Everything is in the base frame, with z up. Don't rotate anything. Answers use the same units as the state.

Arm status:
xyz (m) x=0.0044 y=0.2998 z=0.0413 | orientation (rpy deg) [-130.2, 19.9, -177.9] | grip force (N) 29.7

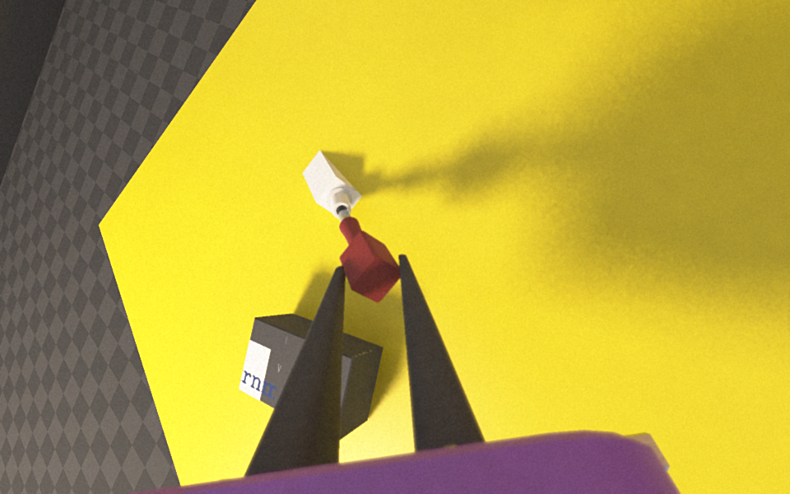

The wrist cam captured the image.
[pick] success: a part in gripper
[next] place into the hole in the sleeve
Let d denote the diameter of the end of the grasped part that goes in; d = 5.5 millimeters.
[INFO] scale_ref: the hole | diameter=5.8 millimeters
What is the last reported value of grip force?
29.7 N

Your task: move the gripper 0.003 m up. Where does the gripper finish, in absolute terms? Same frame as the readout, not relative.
x=0.0044 y=0.2998 z=0.0443
